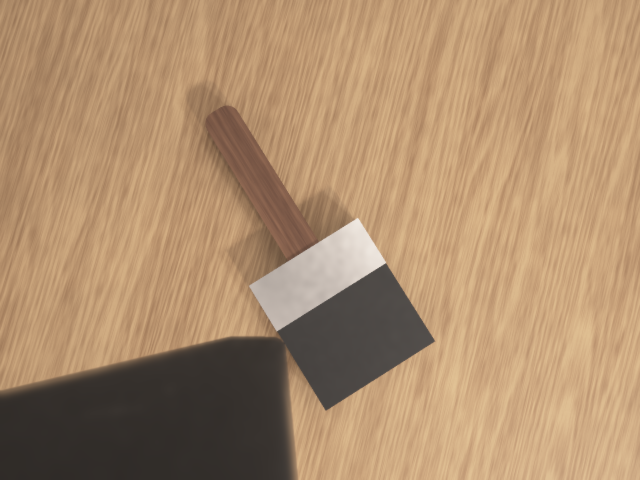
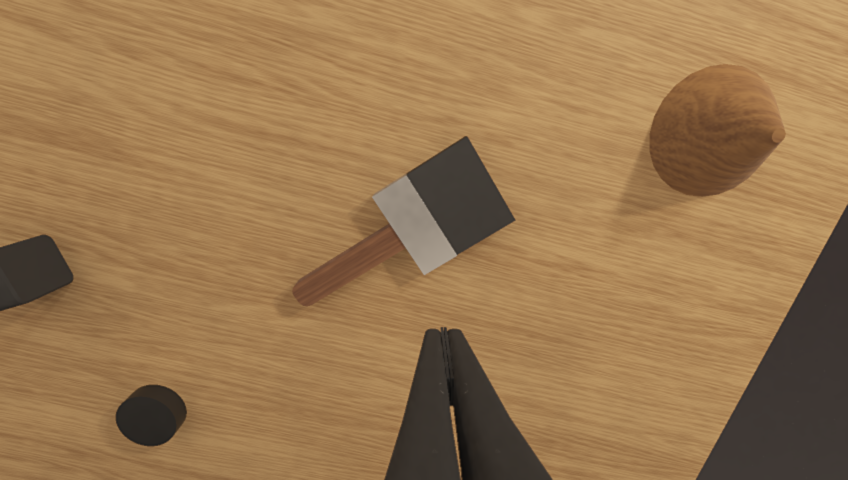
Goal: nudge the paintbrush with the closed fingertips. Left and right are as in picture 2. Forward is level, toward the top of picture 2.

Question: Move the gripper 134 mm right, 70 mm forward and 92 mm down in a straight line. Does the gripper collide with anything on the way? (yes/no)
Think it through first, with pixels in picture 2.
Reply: Path of the gripper's tip: [443, 338] to [686, 131]
Height above the table: 142 mm to 50 mm
Nothing is in the way.
Answer: no
